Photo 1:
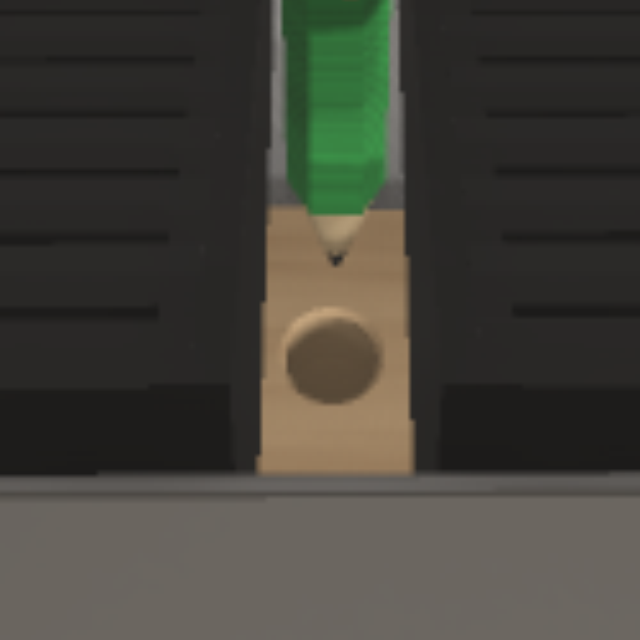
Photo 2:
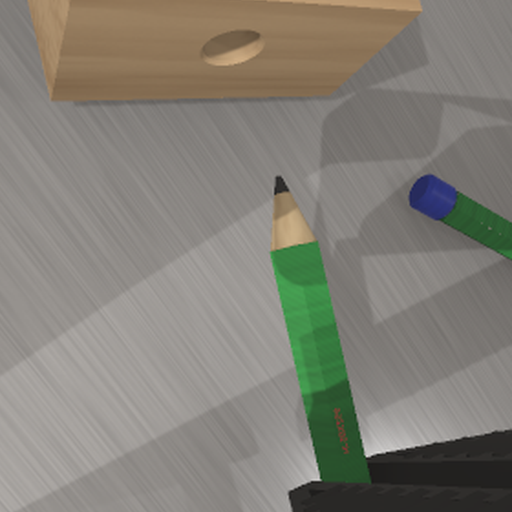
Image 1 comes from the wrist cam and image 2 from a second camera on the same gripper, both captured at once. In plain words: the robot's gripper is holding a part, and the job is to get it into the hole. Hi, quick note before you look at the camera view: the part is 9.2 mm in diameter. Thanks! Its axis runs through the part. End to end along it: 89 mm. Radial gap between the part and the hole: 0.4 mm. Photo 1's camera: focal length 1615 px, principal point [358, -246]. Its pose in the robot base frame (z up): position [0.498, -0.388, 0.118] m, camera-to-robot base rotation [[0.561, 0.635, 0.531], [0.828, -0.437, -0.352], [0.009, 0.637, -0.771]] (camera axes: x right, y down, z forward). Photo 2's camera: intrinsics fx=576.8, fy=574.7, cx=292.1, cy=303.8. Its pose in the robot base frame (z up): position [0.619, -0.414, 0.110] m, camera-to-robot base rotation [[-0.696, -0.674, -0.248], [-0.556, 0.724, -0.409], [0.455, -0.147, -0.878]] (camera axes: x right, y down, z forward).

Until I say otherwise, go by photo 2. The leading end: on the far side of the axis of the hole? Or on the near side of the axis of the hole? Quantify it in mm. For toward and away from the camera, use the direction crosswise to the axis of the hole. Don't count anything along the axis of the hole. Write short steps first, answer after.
Photo 2: leading end at [278, 176], hole at [232, 48]
Photo 1: leading end at [336, 262], hole at [331, 355]
Let g be the gap along the axis, d the offset away from photo 2's camera, and s the offset to the right in photo 2
s ≈ 2.3 mm
In photo 2 it looks 20.1 mm out along the axis: 0.89 g + 0.45 d - 0.01 s = 20.1
In photo 1 it looks 0.0 mm across the axis (right is positive): -0.52 d - 0.85 s = 0.0
Solving: g = 24.5 mm, d = -3.8 mm
Final answer: near side, 3.8 mm

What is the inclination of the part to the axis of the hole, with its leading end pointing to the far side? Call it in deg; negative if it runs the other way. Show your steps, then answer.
If it were straight, the part would be seen about 75° from end-on
It's seen about 80° from end-on
Its tail end leans 80 - 75 = 5° to the far side, so its leading end points to the near side
Final answer: -5

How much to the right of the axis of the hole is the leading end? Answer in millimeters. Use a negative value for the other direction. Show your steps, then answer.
Leading end at [278, 176], hole at [232, 48]
Gap along the axis ≈ 24.6 mm
Pushed straight in, it lands at [243, 34]
Its miss has a component of 13.7 px right
Scale that way ≈ 5.92 px/mm
Offset = 13.7 / 5.92 = 2.3 mm
Final answer: 2.3
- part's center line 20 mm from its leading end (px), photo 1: [336, 119]
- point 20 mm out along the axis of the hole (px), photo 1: [336, 249]
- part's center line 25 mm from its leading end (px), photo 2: [311, 324]
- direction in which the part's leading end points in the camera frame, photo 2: [-0.22, -0.98, -0.05]
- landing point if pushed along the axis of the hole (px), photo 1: [330, 394]

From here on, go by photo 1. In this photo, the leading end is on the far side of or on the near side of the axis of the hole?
near side

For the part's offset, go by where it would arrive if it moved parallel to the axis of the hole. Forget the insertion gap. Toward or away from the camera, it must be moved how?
Away from the camera
